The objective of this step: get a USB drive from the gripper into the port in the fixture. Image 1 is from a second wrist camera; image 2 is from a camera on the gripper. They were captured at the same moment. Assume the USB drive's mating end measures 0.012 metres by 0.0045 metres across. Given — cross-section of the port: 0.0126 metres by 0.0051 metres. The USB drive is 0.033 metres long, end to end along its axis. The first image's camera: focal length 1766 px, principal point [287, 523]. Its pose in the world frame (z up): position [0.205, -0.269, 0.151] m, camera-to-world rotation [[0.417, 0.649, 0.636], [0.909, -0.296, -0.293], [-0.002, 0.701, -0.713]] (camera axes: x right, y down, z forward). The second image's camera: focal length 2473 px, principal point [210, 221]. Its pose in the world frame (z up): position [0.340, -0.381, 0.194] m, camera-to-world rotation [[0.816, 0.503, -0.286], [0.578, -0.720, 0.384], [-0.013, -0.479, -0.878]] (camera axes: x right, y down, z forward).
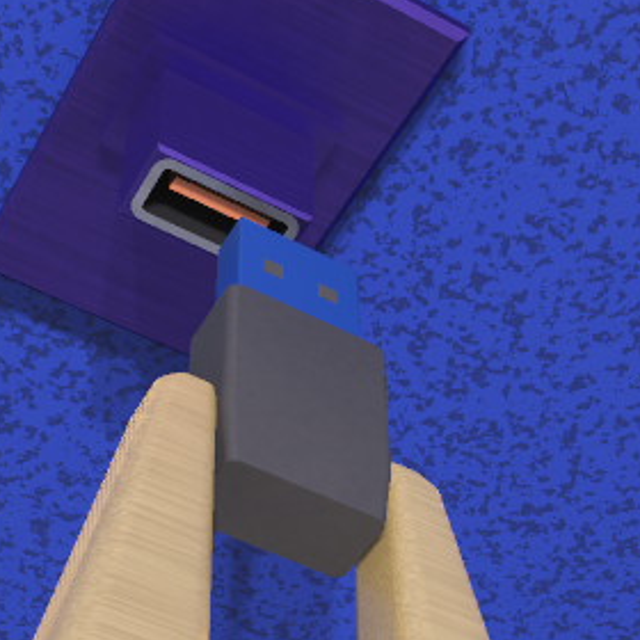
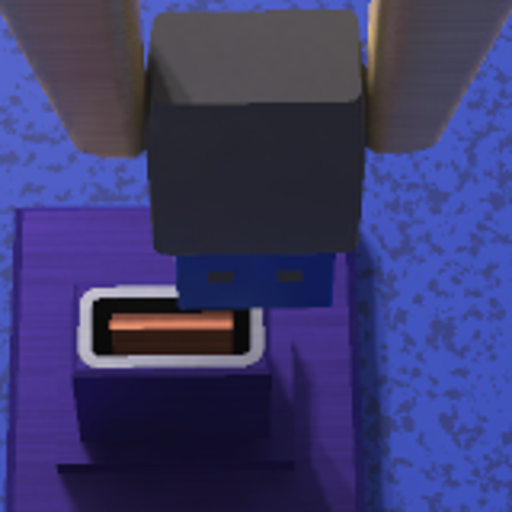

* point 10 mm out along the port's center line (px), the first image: [211, 284]
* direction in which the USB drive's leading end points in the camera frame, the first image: [0.00, -0.70, 0.71]
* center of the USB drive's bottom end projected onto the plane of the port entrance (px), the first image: [288, 234]
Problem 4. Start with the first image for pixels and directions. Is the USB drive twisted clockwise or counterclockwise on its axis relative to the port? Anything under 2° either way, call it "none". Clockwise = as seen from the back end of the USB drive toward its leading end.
none
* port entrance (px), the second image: [171, 326]
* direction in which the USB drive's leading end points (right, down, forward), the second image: [0.01, 0.48, 0.88]
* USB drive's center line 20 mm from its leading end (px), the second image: [255, 155]
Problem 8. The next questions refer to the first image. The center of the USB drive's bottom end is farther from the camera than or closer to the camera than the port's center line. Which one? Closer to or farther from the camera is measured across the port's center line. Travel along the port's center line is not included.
farther
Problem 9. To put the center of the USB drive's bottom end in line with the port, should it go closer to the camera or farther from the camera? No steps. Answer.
closer
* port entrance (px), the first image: [215, 217]
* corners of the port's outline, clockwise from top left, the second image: [92, 298], [250, 296], [251, 354], [91, 356]
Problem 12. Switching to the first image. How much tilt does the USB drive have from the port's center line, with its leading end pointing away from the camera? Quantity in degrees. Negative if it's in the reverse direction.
0
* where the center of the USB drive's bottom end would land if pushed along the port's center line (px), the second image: [254, 307]
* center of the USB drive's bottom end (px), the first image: [288, 260]
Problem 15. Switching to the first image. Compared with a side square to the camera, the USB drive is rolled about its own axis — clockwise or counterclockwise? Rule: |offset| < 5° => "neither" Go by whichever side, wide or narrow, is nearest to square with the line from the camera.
clockwise
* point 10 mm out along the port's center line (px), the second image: [167, 268]
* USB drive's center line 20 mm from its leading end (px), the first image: [287, 407]
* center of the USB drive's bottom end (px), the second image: [254, 284]
